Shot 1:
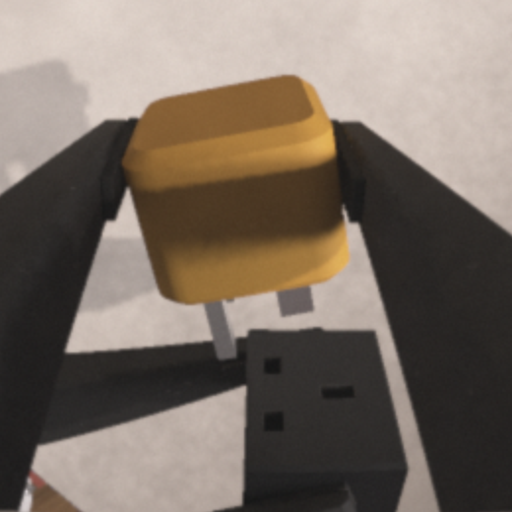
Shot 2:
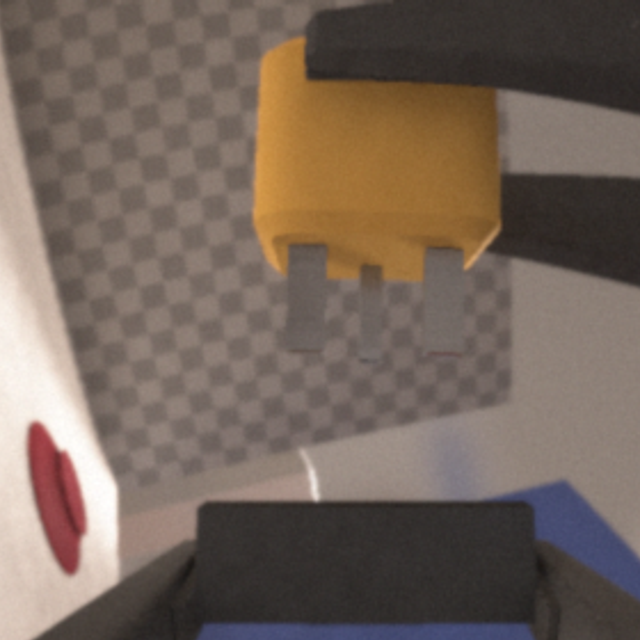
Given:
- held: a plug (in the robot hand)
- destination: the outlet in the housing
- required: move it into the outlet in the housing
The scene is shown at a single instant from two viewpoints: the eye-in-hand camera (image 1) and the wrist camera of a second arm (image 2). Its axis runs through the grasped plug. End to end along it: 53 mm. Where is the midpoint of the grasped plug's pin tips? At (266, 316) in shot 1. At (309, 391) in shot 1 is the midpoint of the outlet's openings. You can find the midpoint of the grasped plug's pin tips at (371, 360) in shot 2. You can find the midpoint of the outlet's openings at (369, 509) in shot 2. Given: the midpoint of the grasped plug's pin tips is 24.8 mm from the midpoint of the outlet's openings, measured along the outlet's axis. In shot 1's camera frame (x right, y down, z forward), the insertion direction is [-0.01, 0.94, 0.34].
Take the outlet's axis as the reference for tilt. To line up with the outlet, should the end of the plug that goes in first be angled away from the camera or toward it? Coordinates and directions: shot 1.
toward
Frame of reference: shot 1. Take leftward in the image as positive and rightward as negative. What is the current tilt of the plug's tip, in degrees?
-11°
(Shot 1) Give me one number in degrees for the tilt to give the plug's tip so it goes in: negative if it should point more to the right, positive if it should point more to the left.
+11°
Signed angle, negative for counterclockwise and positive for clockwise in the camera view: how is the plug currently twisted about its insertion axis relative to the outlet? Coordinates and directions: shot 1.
-3°
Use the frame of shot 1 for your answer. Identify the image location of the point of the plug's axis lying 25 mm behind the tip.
(247, 226)
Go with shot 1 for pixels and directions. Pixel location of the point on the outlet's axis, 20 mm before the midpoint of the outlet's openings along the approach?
(315, 331)
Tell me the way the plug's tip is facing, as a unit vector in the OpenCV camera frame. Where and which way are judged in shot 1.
[0.19, 0.92, 0.35]
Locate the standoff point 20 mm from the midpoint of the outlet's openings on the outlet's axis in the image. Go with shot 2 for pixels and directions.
(369, 403)
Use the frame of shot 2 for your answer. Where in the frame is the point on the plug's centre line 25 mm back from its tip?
(373, 222)
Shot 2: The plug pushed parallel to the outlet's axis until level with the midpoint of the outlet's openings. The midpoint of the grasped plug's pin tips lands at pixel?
(371, 502)
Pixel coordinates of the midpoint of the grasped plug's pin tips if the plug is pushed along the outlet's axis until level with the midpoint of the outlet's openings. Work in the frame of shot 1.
(262, 391)
